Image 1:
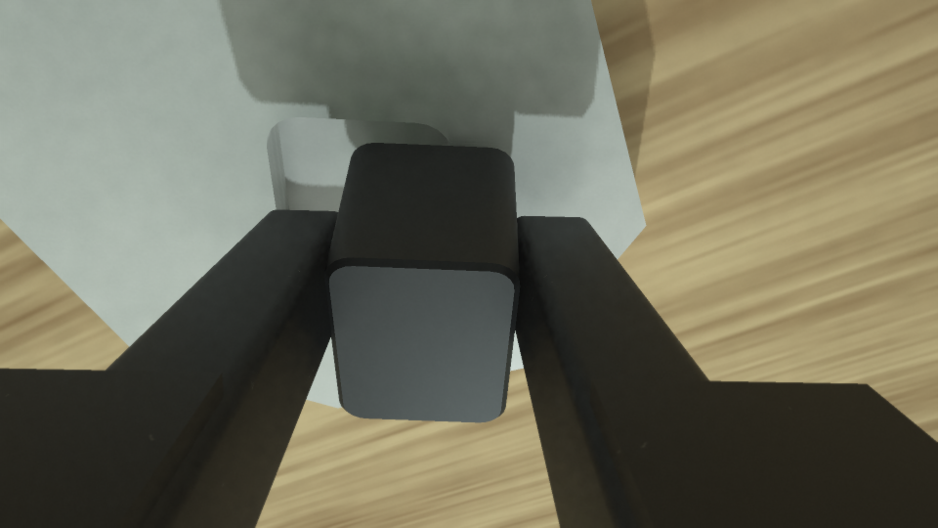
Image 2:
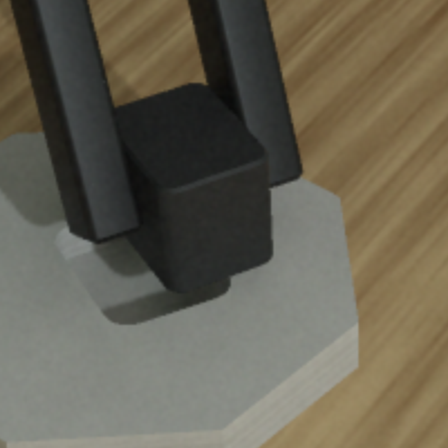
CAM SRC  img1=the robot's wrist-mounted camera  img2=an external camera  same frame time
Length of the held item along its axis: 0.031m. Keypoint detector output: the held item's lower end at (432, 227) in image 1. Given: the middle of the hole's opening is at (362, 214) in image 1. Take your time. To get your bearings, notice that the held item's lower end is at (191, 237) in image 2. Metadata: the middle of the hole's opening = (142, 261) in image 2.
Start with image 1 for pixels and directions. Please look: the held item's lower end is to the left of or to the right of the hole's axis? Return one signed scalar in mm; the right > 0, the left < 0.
13.4

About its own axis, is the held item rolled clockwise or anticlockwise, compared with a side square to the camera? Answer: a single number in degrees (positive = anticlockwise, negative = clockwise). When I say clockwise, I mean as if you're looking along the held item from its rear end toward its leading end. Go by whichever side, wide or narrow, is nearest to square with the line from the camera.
3.2

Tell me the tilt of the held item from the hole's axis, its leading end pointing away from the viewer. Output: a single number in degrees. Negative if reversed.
0.9
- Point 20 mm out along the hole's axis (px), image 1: (351, 288)
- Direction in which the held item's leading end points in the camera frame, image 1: [0.02, -0.68, 0.74]
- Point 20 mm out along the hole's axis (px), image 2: (137, 196)
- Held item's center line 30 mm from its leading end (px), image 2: (184, 138)
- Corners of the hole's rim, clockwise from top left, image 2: (47, 232), (167, 195), (240, 290), (115, 331)
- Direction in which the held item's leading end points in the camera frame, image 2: [0.04, 0.73, 0.69]
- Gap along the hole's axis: 2.5 mm
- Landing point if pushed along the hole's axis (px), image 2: (192, 246)
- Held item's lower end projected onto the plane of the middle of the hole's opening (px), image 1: (432, 218)

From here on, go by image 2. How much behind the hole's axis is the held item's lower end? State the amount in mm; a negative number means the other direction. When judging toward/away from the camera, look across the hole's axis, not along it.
4.8

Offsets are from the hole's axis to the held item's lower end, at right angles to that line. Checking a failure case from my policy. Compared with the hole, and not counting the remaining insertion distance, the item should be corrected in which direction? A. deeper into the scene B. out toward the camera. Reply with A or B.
B
